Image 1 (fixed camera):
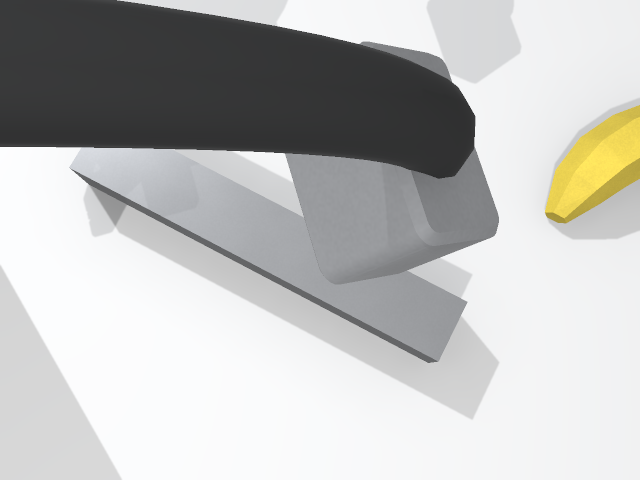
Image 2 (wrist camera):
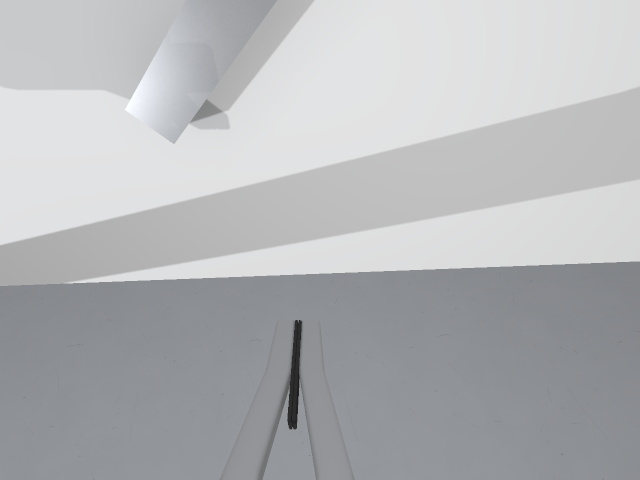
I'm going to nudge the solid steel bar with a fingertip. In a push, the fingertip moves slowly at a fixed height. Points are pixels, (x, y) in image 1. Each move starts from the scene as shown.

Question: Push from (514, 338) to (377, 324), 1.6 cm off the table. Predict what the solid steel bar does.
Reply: It slides, and turns clockwise by about 5° (seen from above).

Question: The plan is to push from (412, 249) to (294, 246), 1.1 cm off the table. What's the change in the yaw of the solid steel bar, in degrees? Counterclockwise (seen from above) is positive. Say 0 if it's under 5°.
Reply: -15

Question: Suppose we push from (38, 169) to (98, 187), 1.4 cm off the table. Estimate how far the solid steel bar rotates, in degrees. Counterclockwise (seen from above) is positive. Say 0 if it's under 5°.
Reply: 0

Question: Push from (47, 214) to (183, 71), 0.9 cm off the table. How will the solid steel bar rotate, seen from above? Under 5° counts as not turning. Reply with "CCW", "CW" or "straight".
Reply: CW

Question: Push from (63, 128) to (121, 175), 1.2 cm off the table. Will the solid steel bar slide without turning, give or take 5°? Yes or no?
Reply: Yes

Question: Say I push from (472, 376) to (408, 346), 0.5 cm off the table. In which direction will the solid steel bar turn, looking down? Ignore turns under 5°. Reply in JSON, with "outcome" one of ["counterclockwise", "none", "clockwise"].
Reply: {"outcome": "none"}

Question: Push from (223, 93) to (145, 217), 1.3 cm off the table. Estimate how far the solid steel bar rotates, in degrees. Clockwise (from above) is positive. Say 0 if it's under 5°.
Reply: -24

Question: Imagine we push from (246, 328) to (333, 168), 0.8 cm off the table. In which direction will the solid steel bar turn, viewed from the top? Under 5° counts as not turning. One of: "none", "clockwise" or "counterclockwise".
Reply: counterclockwise

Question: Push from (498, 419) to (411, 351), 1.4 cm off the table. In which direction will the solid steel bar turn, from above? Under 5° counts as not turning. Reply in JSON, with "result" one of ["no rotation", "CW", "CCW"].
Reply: {"result": "no rotation"}

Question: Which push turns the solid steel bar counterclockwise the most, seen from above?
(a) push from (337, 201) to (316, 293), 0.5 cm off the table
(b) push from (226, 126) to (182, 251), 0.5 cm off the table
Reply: (b)
